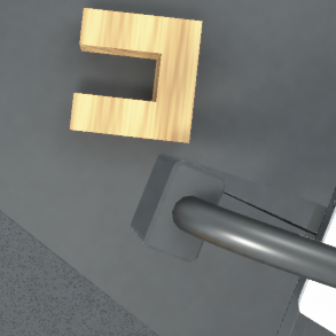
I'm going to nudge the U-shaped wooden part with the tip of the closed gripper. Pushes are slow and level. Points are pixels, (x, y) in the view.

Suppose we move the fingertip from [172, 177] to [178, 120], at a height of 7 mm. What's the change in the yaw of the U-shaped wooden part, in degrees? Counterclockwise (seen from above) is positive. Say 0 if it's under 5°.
13
